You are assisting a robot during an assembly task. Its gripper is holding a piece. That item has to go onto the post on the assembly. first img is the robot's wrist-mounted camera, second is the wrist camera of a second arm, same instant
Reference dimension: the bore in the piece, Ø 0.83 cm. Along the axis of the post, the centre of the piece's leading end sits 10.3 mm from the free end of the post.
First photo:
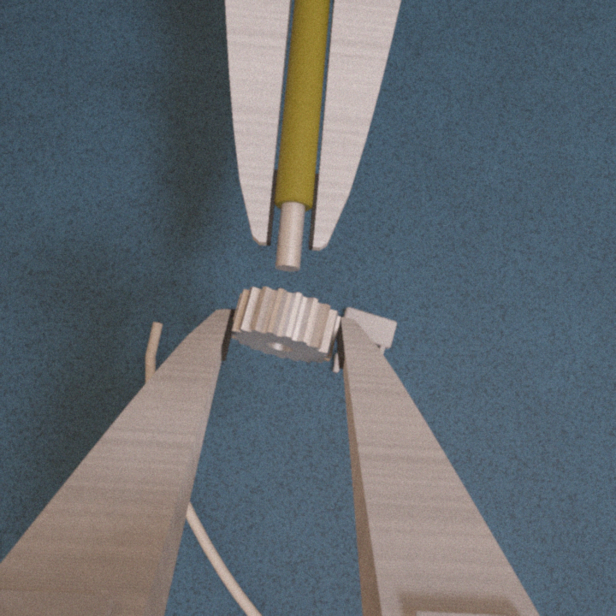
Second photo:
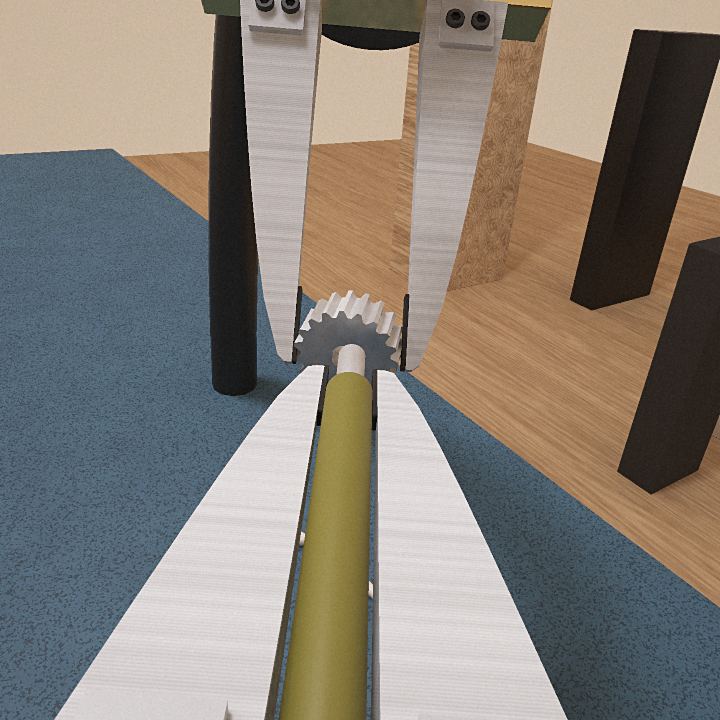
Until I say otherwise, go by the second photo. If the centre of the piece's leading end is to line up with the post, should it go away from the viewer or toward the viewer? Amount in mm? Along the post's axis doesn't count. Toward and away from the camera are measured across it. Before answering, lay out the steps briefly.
The second photo: leading end at (345, 358), post at (352, 356)
The first photo: leading end at (290, 306), post at (287, 268)
Let g be the gap along the axis, d the offset away from the second photo's camera, and s the offset to the right in the second photo
s ≈ -1.9 mm
In the second photo it looks -0.8 mm out along the axis: 0.45 g - 0.89 d - 0.01 s = -0.8
In the first photo it looks 11.5 mm out along the axis: 0.97 g + 0.25 d = 11.5
Solving: g = 10.3 mm, d = 6.1 mm
Answer: Toward, 6.1 mm

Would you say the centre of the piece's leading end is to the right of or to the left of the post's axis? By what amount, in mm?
Left, 1.9 mm

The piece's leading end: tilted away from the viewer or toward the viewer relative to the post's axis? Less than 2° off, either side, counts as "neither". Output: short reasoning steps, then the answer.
Leading end at (345, 358)
10 mm back along its center line: (352, 340)
If it were straight, that would be at (346, 343)
The difference has a component of 3.1 px toward the viewer
At about 2.96 px/mm, that's 3.1 / 2.96 = 1.0 mm
Its back end leans asin(1.0 / 10) = 6° that way, so its leading end points away from the viewer
Answer: Away

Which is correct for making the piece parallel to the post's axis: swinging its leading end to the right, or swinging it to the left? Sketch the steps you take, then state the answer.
Leading end at (345, 358)
10 mm back along its center line: (352, 340)
If it were straight, that would be at (346, 343)
The difference has a component of 5.1 px to the right
At about 3.29 px/mm, that's 5.1 / 3.29 = 1.6 mm
Its back end leans asin(1.6 / 10) = 9° that way, so its leading end points to the left
Answer: Right
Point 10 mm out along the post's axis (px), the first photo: (284, 301)
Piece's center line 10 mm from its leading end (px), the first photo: (282, 338)
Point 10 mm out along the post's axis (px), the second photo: (353, 340)
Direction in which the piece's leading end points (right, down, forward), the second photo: [-0.19, 0.53, -0.83]
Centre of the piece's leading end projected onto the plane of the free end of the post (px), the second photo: (343, 375)
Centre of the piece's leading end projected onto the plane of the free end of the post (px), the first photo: (293, 273)

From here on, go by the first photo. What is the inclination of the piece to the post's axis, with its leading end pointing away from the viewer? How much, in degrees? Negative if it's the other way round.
6

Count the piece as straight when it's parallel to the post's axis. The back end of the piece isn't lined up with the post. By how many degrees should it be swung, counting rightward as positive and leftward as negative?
+9°

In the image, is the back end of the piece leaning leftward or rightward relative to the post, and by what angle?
Leftward, 9°
